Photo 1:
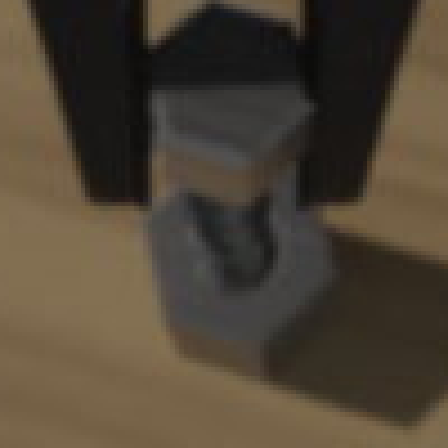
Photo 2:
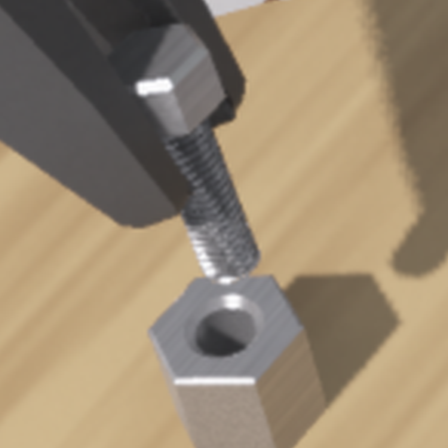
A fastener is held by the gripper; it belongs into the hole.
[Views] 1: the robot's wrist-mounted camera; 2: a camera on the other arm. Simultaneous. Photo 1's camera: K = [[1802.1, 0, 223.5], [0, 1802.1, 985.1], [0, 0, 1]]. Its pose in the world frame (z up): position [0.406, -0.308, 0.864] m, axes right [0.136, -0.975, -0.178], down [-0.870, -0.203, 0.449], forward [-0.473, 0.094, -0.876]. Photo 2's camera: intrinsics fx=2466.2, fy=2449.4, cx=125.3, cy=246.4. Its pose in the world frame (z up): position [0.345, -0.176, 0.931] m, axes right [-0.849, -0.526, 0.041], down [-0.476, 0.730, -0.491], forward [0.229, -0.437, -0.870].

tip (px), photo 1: (227, 252)
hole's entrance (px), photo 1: (237, 246)
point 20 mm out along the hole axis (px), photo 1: (216, 164)
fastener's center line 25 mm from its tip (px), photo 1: (227, 87)
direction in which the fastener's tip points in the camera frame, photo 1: [0.00, -0.01, 1.00]
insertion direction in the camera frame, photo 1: [0.08, -0.13, 0.99]
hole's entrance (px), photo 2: (223, 326)
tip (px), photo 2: (232, 263)
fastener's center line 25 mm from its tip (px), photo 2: (154, 65)
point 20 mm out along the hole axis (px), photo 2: (179, 193)
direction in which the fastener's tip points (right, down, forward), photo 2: [0.31, 0.72, 0.62]
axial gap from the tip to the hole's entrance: 1.0 cm
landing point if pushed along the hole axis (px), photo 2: (253, 331)
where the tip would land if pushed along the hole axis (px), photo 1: (237, 288)
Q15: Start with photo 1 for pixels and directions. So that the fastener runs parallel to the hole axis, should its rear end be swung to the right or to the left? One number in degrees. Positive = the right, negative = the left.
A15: -6.0
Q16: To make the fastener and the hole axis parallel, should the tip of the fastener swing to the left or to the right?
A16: right
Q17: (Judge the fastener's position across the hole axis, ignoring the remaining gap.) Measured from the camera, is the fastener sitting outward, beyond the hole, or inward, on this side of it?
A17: Inward
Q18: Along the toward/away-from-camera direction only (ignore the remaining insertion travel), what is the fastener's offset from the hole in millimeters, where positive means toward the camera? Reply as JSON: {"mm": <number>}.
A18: {"mm": 3}
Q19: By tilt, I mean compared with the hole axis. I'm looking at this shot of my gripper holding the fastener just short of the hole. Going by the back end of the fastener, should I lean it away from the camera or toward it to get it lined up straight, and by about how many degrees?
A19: Toward the camera, 5.3°
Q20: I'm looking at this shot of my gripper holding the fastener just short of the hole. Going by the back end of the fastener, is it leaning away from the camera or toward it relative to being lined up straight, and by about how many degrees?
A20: Away from the camera, 5.3°
